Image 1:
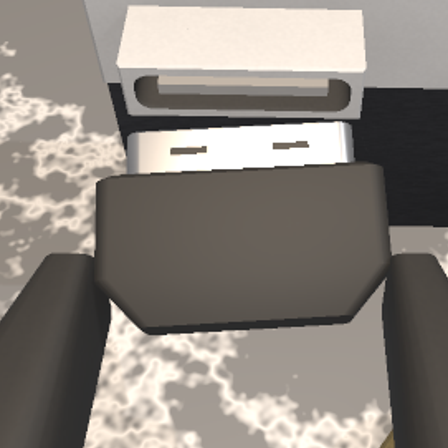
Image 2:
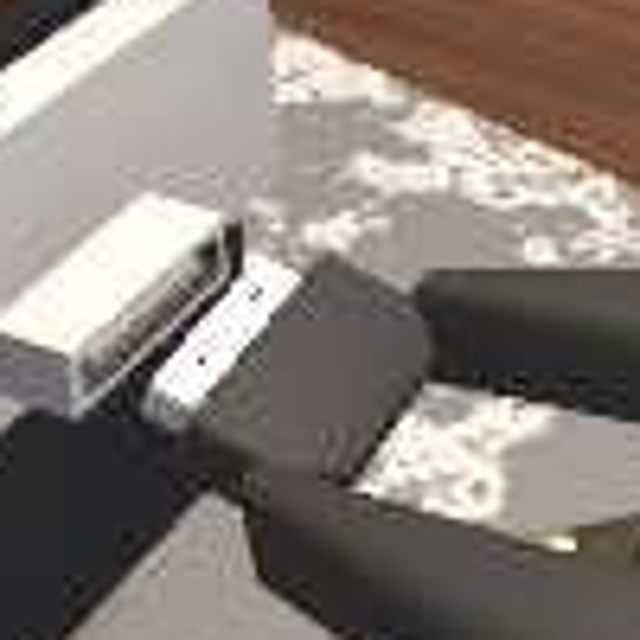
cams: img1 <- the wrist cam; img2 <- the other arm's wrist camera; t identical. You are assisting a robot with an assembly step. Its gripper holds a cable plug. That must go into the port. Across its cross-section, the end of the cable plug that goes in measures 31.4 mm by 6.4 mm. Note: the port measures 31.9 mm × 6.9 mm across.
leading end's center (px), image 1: (240, 134)
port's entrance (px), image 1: (242, 94)
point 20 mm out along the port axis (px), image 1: (235, 203)
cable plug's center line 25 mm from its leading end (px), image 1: (247, 311)
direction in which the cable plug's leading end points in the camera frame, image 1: [-0.06, -0.95, 0.30]
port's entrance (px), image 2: (153, 314)
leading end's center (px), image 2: (204, 330)
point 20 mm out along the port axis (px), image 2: (284, 355)
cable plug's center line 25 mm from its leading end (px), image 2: (373, 424)
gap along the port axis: 0.0079 m
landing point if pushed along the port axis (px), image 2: (153, 314)
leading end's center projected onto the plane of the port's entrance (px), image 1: (242, 94)
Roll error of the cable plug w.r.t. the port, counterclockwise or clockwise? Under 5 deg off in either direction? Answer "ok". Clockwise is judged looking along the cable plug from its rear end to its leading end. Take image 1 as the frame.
ok
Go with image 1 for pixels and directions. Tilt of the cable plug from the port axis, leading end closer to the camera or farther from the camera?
closer
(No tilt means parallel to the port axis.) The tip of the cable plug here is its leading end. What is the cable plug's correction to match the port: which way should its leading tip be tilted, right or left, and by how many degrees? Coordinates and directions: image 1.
Right, 6 degrees
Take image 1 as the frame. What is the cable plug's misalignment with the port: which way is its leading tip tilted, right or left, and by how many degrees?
Left, 6 degrees
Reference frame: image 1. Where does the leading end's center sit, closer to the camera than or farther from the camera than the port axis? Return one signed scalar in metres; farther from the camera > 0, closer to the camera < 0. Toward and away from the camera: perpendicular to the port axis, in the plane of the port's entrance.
0.0000
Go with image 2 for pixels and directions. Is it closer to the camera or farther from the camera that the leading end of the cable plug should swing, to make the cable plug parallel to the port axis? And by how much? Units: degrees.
farther, 16 deg
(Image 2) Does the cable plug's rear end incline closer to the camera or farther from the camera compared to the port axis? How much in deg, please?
farther, 16 deg
